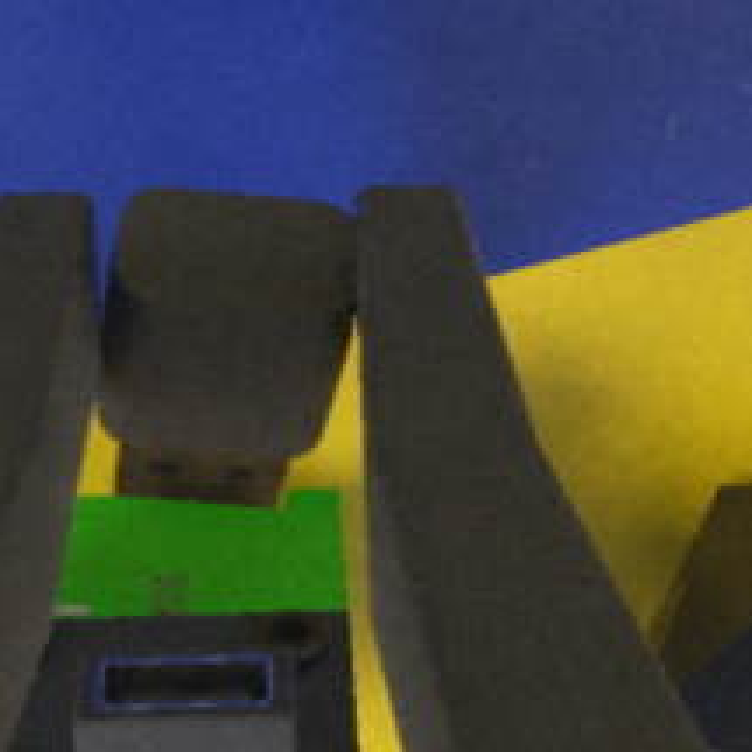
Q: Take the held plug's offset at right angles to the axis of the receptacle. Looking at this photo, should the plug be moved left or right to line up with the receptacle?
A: It should be moved left.
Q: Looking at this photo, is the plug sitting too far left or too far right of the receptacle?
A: It's sitting too far right.
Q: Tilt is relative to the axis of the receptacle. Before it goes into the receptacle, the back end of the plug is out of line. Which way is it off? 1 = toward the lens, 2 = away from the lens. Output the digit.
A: 1
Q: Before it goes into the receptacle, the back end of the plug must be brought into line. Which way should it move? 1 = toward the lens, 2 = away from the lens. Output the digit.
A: 2
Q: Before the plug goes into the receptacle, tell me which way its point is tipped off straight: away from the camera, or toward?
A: Away
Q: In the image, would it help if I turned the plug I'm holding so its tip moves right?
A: Yes
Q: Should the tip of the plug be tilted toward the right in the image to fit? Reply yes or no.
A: yes
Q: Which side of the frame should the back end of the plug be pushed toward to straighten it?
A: Left
